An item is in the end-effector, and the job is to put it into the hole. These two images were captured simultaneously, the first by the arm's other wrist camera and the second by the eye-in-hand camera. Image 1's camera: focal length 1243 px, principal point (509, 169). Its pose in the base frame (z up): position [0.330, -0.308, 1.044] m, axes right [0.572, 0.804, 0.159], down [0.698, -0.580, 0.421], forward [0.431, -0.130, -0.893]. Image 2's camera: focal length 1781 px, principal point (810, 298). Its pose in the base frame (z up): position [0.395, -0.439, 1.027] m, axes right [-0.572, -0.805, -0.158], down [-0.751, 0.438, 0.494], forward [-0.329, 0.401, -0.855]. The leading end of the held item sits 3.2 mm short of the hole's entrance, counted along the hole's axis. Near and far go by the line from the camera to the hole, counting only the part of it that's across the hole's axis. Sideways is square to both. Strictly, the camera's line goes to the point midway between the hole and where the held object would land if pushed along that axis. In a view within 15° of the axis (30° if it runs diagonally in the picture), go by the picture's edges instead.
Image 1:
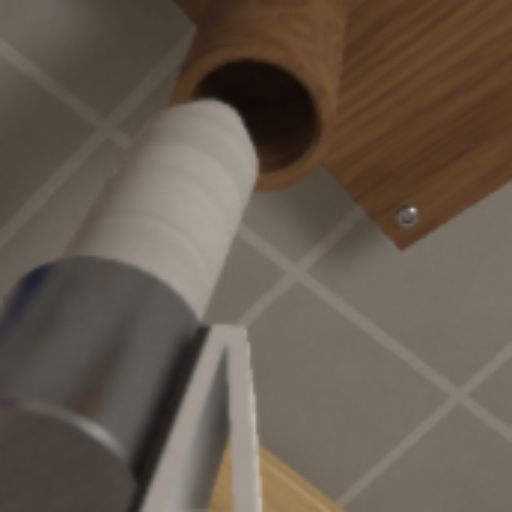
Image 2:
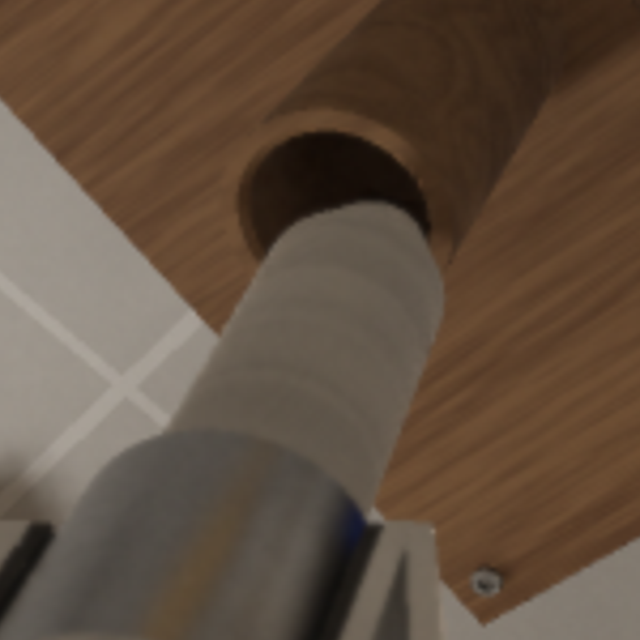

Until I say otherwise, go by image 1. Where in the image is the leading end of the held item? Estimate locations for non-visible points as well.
(211, 129)

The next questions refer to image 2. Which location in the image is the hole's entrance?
(336, 220)

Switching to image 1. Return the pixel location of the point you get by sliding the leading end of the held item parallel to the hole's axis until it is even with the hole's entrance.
(214, 117)

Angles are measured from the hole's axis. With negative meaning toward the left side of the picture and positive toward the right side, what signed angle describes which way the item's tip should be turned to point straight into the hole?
-5°

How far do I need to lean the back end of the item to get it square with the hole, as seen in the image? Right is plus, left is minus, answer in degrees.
5°

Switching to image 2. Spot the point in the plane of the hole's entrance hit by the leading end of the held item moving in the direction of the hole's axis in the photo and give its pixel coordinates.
(388, 228)

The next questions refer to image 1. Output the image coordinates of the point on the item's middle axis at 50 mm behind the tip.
(80, 390)

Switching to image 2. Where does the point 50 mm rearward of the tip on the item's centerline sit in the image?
(196, 621)

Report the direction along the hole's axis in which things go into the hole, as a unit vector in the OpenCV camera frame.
[0.07, -0.44, 0.89]

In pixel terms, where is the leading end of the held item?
(377, 244)

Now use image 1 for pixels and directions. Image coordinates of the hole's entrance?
(251, 121)

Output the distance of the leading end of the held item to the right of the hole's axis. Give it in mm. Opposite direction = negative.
-4

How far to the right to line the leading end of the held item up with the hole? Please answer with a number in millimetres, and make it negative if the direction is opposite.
4

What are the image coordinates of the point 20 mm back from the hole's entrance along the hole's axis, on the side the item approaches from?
(231, 204)

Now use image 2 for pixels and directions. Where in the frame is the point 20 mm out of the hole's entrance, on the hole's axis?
(253, 328)

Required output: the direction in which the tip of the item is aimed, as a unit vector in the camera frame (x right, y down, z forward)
[-0.01, -0.46, 0.89]
